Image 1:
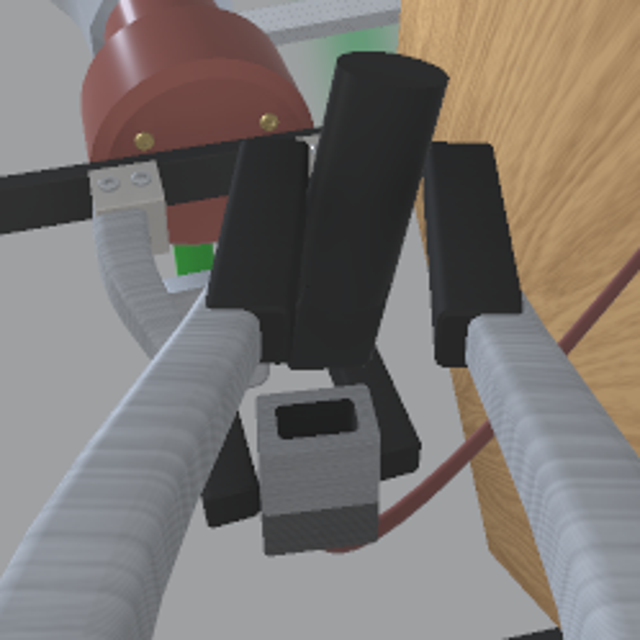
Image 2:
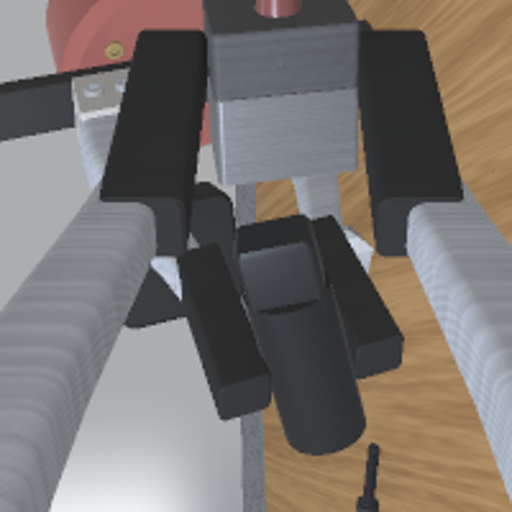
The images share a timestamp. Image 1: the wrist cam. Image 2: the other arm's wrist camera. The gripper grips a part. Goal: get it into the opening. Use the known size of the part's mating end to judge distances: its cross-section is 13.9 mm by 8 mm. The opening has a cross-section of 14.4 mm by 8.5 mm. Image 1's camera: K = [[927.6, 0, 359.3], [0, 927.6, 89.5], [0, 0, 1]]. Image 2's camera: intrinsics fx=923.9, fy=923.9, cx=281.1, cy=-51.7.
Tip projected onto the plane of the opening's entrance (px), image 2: (267, 113)
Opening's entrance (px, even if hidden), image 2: (281, 150)

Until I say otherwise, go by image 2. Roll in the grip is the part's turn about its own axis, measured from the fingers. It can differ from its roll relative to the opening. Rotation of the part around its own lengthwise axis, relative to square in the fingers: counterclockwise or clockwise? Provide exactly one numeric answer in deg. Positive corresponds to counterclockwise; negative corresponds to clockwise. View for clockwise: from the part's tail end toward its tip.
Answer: +17.8
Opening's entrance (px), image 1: (316, 418)
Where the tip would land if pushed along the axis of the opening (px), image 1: (322, 468)
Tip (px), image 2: (271, 233)
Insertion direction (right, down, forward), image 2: [-0.02, -0.94, -0.34]
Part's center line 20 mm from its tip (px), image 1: (348, 247)
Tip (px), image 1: (322, 353)
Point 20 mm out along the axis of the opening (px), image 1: (316, 327)
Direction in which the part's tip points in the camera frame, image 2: [-0.21, -0.89, -0.40]
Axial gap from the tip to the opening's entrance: 24 mm

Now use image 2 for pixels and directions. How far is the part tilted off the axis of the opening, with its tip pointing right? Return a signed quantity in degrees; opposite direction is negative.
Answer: -10.8

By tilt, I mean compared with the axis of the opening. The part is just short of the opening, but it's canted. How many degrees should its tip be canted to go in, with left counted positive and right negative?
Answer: -10.8°
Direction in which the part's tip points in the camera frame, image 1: [-0.21, 0.89, 0.39]

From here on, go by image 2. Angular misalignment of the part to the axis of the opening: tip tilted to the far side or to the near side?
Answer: Near side

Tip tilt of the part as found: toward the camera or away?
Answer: As found, the tip is tilted 3.8° toward the camera.

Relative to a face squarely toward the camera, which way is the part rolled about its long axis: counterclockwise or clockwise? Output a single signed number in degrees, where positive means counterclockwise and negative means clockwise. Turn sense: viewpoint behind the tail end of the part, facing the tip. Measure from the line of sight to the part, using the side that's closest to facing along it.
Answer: +8.8
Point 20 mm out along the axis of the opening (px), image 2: (284, 257)
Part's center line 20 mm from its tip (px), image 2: (295, 317)

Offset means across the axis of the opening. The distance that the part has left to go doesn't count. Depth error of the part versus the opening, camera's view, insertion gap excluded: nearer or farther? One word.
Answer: farther
